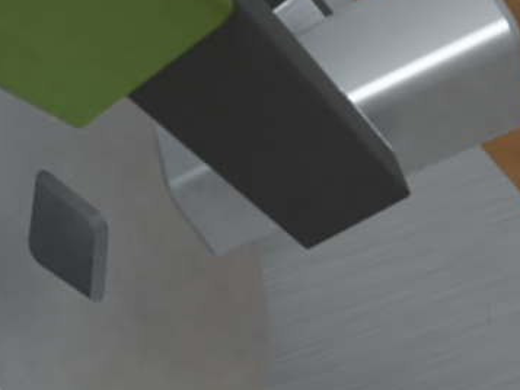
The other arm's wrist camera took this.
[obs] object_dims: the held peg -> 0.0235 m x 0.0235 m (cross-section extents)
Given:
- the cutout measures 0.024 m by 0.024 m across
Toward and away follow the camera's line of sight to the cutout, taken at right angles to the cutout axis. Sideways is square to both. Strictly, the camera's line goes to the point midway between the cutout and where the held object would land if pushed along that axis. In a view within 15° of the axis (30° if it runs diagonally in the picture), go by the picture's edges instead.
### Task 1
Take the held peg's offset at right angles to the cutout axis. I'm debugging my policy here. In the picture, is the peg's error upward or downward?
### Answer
Downward
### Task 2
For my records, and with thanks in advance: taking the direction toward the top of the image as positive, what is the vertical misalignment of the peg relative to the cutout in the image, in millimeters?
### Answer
-0.7 mm
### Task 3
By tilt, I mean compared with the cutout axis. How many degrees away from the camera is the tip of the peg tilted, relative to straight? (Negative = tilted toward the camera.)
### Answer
-16°
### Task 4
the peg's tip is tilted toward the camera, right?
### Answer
yes
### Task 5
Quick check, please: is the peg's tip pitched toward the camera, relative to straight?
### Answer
Yes
